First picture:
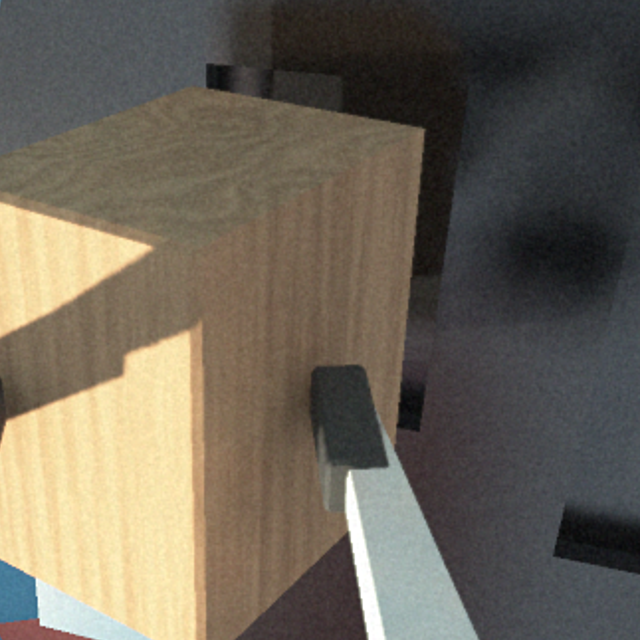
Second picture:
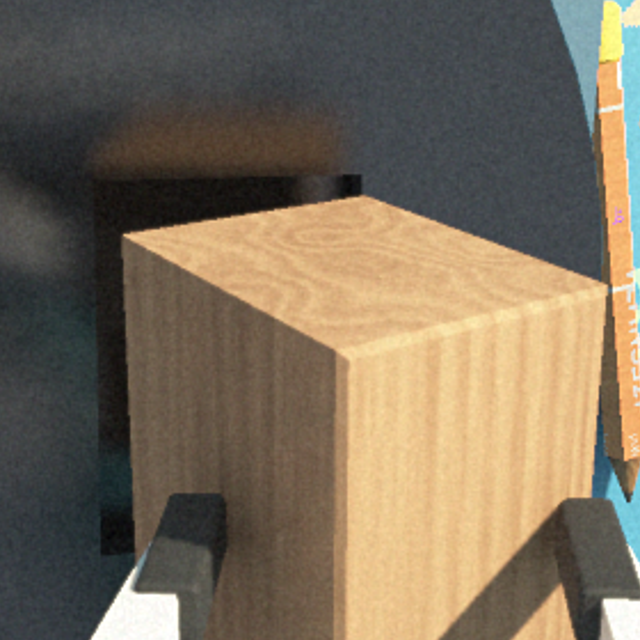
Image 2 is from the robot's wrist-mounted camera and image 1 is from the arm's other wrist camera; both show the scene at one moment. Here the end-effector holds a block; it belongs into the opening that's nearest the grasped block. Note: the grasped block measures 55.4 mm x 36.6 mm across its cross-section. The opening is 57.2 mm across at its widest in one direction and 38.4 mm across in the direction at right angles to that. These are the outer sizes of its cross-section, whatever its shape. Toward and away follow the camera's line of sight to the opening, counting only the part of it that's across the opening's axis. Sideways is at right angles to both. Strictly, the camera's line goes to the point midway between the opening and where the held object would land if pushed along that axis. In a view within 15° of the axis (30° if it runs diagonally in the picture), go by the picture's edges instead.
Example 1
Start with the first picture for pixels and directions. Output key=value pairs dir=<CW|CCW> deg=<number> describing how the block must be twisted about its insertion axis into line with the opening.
dir=CW deg=2

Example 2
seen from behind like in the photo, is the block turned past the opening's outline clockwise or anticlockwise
anticlockwise

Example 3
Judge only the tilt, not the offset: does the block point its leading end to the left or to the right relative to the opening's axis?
right

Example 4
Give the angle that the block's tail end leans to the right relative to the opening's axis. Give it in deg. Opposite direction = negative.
-17

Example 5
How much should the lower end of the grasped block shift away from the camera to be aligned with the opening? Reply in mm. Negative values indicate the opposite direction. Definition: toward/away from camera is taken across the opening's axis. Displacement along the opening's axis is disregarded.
0.5

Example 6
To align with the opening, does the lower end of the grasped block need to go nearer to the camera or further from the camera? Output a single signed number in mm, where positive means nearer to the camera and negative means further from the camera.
-0.5
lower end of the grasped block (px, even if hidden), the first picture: [297, 292]
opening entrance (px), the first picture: [319, 258]
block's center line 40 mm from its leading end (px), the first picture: [121, 404]
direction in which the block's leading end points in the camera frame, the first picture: [0.61, -0.43, 0.67]
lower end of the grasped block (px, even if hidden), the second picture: [250, 406]
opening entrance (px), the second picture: [230, 367]
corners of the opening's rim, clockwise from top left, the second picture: [93, 180], [362, 174], [348, 528], [100, 556]
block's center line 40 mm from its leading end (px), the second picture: [429, 524]
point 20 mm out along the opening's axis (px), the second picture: [259, 420]
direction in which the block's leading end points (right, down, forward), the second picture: [-0.61, -0.25, 0.75]
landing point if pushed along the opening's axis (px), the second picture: [230, 371]
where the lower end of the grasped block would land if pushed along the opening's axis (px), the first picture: [319, 255]
